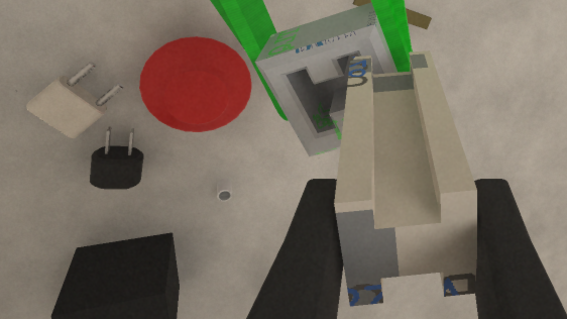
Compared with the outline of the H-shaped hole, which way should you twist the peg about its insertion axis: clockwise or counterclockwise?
Twist it counterclockwise.

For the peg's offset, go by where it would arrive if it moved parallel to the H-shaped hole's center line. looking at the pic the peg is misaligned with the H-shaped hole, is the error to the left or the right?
to the right

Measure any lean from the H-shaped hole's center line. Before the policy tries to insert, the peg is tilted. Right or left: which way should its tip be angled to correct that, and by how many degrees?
Right, 3 degrees

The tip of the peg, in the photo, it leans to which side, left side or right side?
left

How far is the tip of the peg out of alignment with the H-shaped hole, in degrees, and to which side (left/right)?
3 degrees, left

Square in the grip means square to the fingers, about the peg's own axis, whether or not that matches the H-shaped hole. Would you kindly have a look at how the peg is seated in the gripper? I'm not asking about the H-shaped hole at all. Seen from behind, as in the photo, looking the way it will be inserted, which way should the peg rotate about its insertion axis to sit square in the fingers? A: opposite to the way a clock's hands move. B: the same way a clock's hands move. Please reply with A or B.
B

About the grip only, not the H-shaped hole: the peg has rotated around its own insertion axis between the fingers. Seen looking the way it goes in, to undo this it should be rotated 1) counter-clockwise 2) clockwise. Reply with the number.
2

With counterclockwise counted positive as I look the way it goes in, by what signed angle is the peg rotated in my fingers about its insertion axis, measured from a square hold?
3°

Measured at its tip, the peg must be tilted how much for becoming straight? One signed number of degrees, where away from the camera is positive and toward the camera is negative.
-7°

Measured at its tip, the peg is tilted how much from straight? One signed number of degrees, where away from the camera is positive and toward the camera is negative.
+7°

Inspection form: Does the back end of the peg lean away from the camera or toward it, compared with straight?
The back end leans 7° toward the camera.

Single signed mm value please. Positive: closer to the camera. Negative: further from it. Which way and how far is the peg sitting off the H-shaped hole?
7.6
